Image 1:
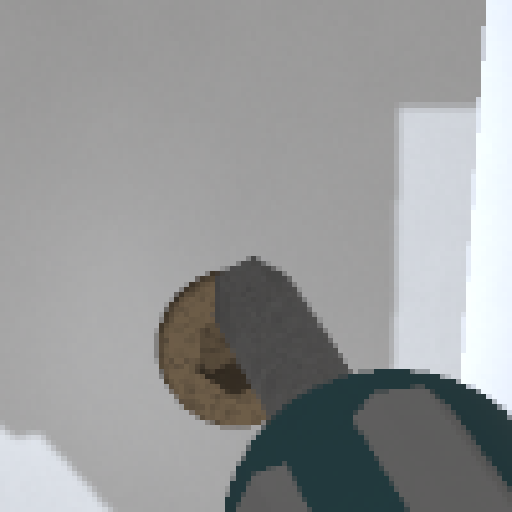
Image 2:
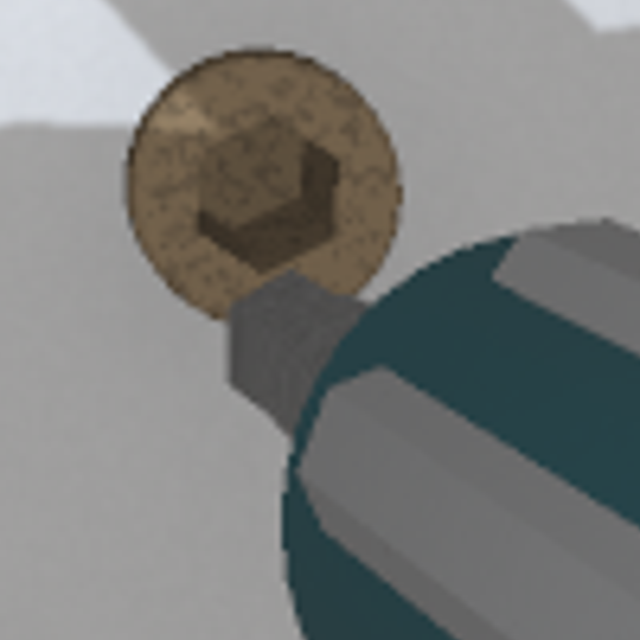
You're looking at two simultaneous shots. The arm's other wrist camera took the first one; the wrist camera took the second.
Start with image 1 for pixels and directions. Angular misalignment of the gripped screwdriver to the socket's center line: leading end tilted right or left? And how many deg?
2.8° right
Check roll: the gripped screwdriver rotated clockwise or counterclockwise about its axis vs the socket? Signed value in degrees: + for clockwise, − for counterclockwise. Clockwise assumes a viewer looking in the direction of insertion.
-2.9
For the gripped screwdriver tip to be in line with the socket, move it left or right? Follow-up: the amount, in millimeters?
0 mm
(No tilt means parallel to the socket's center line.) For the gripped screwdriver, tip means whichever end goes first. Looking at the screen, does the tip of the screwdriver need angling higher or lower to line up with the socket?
Lower
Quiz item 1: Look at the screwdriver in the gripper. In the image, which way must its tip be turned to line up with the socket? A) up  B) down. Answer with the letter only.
B
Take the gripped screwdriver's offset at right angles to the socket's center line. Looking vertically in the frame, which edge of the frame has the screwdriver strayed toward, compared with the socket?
The top edge
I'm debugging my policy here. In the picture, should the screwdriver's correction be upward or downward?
Downward
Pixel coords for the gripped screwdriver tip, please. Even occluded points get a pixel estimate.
(250, 295)
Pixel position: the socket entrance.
(238, 351)
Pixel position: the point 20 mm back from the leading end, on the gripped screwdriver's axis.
(297, 374)
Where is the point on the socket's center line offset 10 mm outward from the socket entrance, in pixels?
(265, 378)
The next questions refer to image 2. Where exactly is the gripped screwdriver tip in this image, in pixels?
(290, 344)
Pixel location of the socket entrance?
(267, 194)
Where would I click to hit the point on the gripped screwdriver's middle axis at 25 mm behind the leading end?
(412, 425)
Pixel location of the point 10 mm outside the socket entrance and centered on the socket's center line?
(302, 241)
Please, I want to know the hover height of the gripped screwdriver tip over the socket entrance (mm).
5
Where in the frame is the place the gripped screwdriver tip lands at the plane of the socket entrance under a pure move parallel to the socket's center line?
(272, 317)
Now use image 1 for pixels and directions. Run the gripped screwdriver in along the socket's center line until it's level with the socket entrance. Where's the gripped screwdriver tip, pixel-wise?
(236, 283)
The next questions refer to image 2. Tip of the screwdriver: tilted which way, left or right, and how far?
2.8° to the left
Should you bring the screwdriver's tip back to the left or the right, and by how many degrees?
The right, 2.8°
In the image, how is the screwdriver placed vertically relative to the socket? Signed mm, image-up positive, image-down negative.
-7 mm
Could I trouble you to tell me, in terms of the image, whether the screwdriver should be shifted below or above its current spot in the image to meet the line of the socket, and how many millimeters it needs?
Above, 7 mm
